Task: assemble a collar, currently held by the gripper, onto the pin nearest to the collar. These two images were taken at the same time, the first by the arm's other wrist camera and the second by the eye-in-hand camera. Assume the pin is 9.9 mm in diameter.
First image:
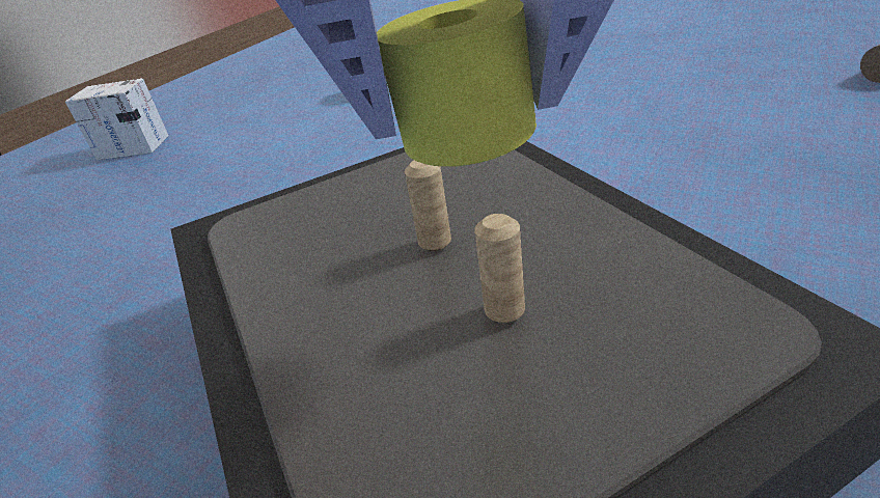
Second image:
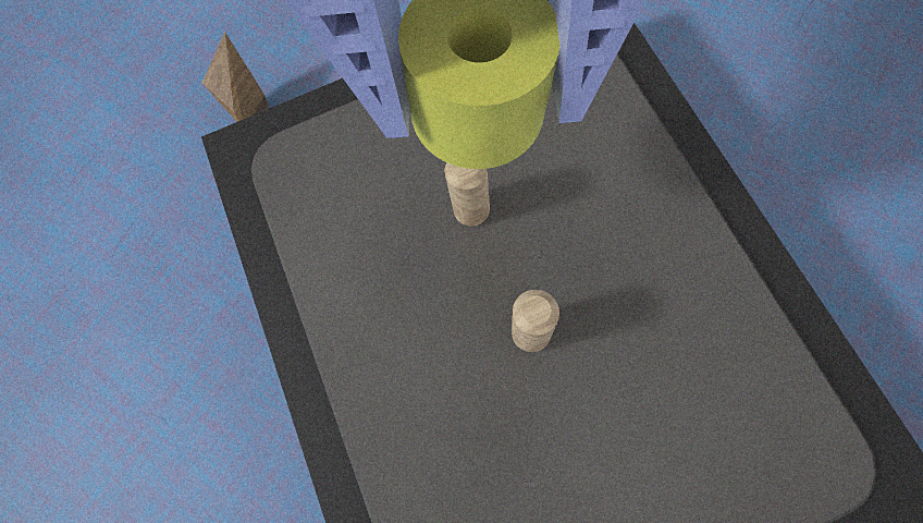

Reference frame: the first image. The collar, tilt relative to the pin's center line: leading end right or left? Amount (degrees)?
4 degrees right
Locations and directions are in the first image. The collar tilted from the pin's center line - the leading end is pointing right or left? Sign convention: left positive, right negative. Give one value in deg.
-4
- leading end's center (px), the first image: x=469, y=134
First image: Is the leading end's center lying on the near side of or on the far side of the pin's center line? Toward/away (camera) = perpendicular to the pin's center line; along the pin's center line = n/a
near side
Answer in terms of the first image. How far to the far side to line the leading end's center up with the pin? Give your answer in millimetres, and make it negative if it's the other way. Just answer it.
2
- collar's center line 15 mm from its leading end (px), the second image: x=478, y=61
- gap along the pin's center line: 22 mm
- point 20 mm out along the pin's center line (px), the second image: x=458, y=120
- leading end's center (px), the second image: x=477, y=109
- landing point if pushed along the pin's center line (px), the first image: x=479, y=226
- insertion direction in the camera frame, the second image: [0.08, 0.31, 0.95]
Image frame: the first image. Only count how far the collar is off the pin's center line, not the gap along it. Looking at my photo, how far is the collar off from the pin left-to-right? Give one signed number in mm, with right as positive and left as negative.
-4 mm
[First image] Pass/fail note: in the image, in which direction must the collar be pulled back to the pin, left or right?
Right
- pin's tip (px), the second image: x=465, y=166
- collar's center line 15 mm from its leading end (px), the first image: x=455, y=58
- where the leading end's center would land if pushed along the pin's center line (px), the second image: x=481, y=161
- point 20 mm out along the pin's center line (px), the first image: x=488, y=136
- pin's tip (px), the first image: x=496, y=221
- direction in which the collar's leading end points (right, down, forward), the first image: [0.20, 0.80, 0.56]
